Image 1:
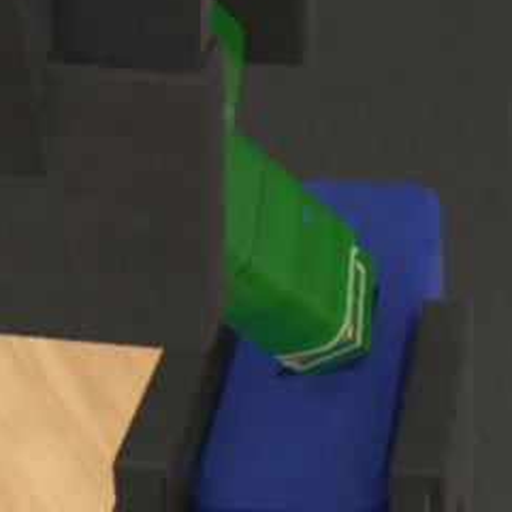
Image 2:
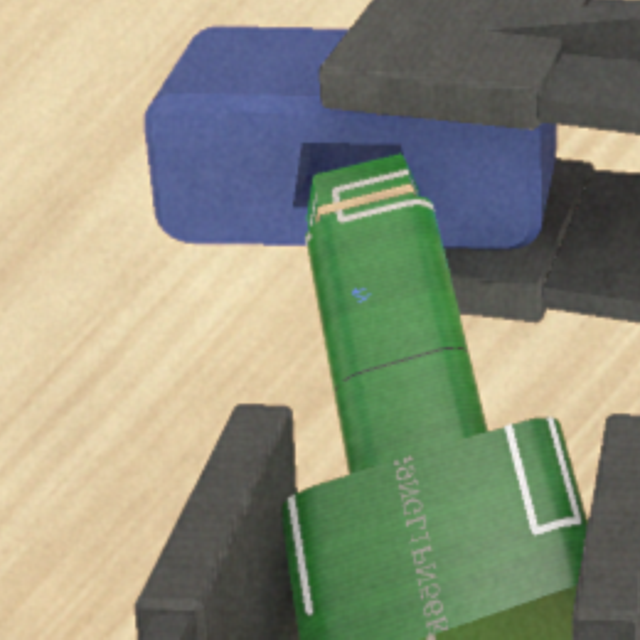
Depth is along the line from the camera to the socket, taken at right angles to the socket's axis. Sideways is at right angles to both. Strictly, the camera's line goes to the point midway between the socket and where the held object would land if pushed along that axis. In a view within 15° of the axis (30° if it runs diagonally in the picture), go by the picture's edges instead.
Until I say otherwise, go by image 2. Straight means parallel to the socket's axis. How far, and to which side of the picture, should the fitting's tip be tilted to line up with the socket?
28° to the right
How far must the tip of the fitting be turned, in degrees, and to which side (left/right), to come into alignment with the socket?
28 degrees, right
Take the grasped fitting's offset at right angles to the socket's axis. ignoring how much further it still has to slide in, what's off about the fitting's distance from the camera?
it's too close
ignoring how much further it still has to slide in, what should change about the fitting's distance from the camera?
make it farther
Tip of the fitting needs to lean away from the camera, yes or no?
Yes
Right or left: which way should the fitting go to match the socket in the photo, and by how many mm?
Left, 0.9 mm
